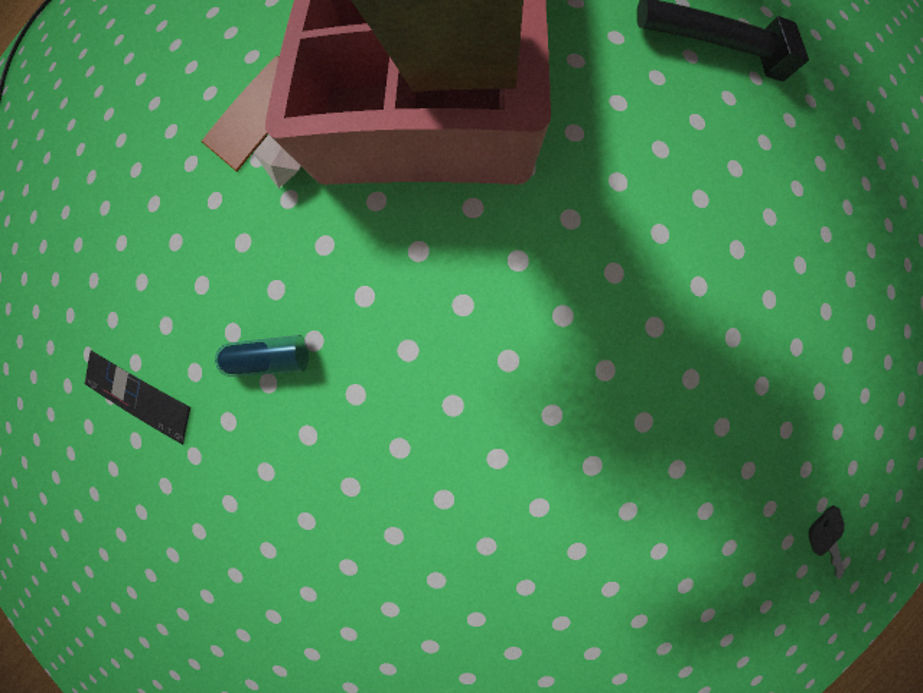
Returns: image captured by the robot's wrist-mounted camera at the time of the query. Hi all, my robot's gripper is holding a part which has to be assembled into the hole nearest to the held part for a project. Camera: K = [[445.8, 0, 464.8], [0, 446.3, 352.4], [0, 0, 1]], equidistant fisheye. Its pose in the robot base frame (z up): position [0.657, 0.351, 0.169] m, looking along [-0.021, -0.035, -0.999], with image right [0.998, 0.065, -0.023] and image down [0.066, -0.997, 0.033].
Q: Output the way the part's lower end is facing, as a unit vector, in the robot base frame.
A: [0.04, 0.23, -0.97]
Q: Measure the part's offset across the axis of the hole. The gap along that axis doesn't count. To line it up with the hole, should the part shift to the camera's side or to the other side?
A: the camera's side
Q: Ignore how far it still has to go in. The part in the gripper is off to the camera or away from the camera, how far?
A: Away from the camera, 4 mm.
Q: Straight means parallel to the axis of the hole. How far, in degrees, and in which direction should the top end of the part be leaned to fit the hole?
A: 4° to the right
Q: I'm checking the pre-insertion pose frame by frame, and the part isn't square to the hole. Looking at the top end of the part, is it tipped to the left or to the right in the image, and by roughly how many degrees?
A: To the left, about 4°
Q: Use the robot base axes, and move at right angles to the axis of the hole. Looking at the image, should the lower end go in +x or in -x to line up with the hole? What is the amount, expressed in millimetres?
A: -x, 4 mm
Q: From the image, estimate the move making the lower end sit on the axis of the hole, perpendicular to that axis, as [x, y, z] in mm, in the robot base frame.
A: [-3.7, -4.3, 0.0]
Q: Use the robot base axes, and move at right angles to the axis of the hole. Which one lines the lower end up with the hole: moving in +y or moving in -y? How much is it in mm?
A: -y, 4 mm
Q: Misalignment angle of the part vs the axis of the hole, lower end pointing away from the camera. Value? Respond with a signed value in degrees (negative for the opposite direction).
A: +13
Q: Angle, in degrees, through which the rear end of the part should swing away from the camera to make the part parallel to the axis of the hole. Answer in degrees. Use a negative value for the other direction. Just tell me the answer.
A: +13
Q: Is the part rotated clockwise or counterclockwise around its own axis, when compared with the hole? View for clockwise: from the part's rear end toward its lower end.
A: Counterclockwise
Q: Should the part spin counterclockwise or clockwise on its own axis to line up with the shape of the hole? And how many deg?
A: Clockwise, 2°
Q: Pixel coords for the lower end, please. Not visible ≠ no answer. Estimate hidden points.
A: [463, 45]
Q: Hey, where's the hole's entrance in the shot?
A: [451, 65]
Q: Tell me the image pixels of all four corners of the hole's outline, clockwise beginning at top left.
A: [403, 28], [504, 28], [504, 109], [394, 109]
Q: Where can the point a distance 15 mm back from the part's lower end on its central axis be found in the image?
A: [459, 25]
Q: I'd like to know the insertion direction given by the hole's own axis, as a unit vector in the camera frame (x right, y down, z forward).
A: [0.02, -0.03, 1.00]
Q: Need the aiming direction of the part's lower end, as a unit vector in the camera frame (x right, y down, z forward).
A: [0.08, -0.26, 0.96]
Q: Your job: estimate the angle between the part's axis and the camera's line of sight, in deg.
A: 25°
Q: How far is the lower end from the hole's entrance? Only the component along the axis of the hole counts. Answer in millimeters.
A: 5 mm
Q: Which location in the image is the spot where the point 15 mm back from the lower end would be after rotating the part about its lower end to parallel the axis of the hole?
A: [462, 15]
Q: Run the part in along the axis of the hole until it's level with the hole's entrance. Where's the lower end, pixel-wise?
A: [464, 55]
